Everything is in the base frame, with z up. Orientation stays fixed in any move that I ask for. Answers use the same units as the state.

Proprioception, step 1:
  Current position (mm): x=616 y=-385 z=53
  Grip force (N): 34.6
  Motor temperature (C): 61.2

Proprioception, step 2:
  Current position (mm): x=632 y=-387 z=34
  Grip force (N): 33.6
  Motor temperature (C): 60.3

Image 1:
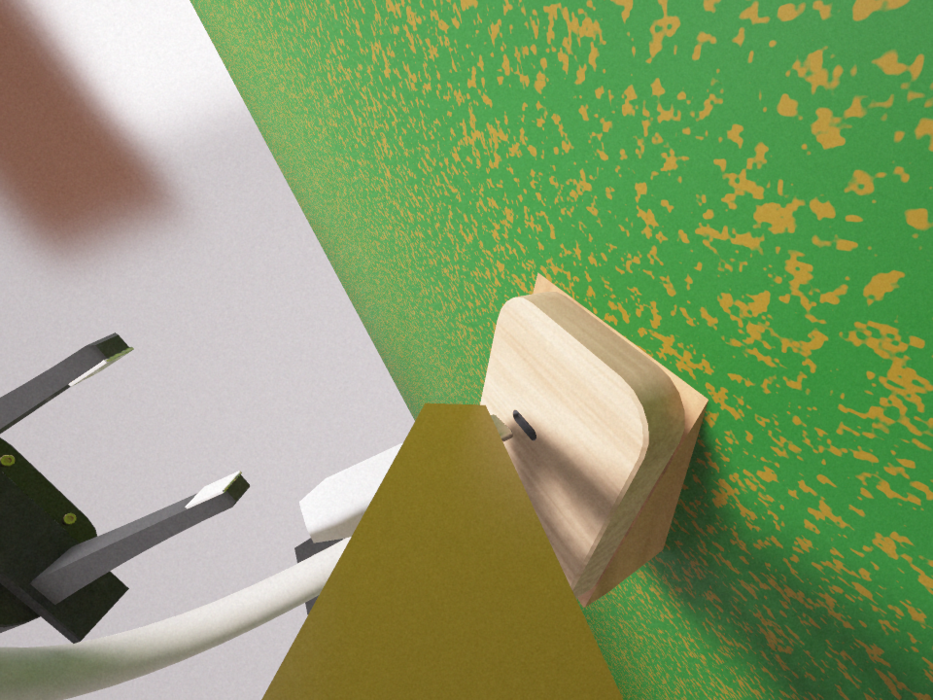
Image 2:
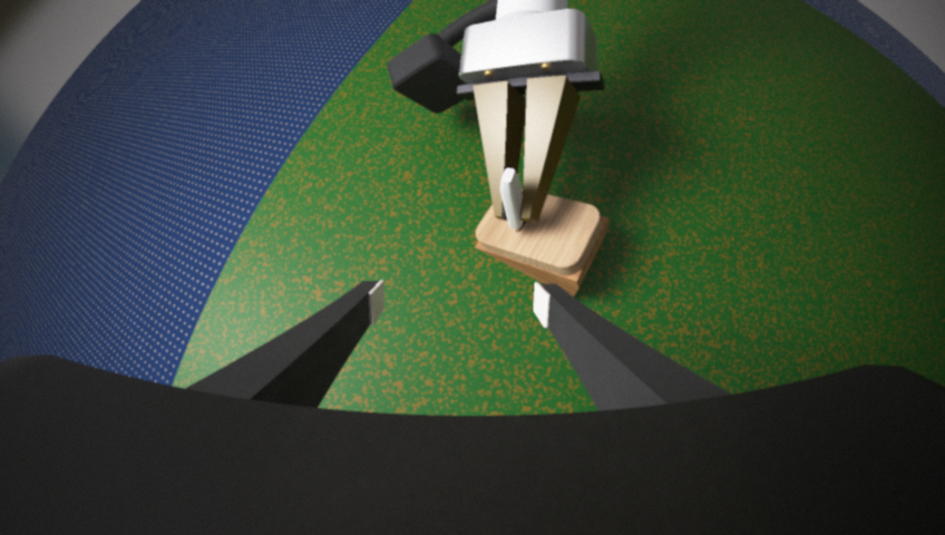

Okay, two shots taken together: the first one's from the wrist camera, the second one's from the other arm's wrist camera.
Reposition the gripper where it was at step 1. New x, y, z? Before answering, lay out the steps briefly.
Now at x=632 y=-387 z=34
Move by x=-16 y=2 z=19
x: 632 - 16 = 616
y: -387 + 2 = -385
z: 34 + 19 = 53
Final answer: x=616 y=-385 z=53
